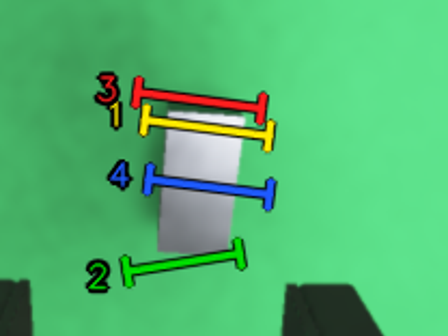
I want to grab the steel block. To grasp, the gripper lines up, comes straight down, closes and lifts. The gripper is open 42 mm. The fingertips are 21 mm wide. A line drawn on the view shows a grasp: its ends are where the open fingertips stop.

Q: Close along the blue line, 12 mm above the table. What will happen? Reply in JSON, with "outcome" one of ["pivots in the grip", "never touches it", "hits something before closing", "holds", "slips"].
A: {"outcome": "holds"}
